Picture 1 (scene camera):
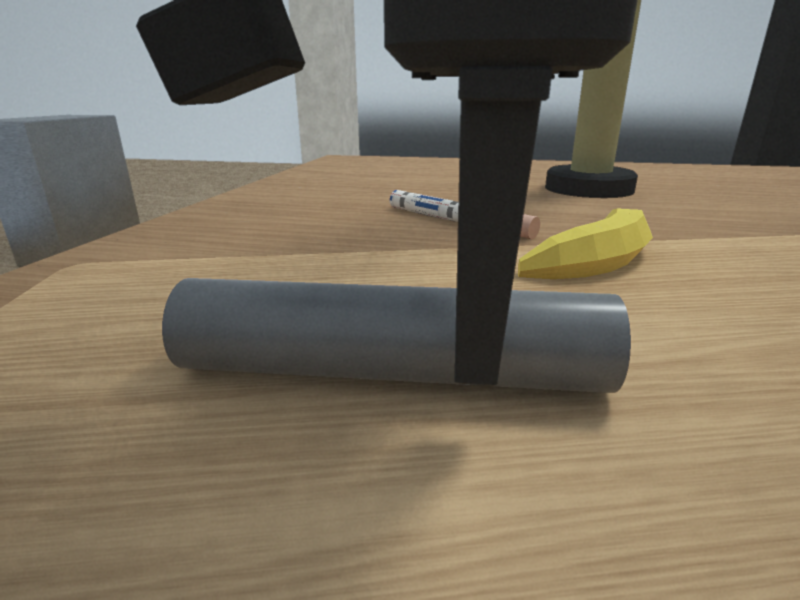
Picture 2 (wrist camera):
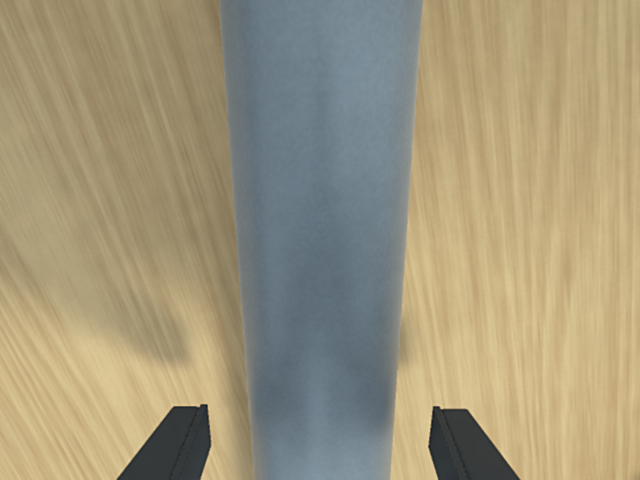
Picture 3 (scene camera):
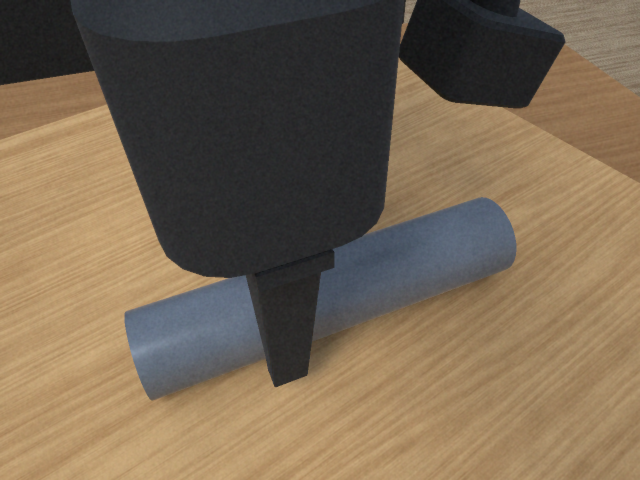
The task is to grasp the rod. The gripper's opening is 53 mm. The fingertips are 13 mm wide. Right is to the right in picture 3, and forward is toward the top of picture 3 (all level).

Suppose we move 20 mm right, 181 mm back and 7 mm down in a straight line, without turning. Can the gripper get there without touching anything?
No.
